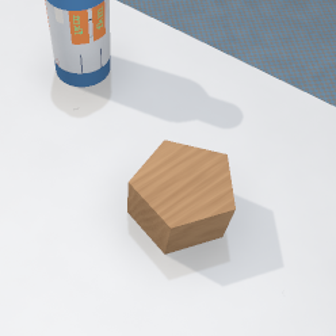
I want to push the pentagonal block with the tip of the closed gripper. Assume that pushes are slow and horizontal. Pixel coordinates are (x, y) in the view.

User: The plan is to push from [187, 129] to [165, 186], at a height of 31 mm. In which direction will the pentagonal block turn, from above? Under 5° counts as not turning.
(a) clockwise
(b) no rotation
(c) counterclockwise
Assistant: c
